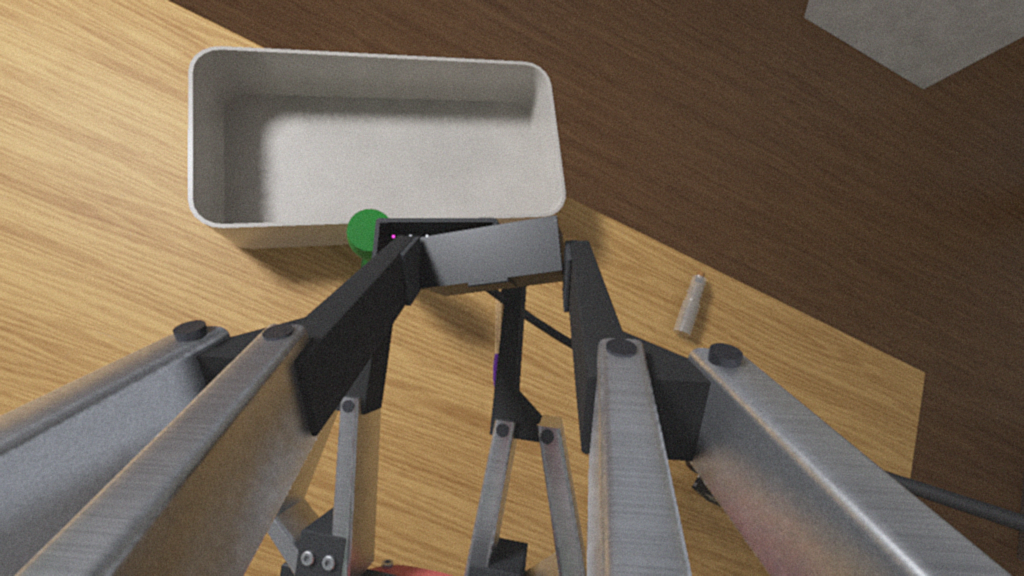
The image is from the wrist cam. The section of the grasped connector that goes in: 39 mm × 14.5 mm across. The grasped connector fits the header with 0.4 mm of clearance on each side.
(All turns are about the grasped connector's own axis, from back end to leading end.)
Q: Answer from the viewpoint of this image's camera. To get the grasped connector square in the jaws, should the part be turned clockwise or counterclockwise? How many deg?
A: clockwise, 7 deg
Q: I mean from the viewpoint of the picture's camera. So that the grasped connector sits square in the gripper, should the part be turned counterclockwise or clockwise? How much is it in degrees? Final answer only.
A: clockwise, 7 deg
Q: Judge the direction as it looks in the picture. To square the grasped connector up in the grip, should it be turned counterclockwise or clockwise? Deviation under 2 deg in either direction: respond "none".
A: clockwise
